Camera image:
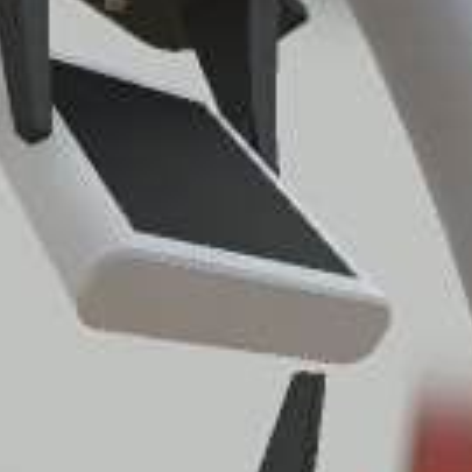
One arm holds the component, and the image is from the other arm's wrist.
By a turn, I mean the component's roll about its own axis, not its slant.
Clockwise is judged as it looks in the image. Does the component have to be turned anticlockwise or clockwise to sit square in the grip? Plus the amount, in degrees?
Clockwise, 15°
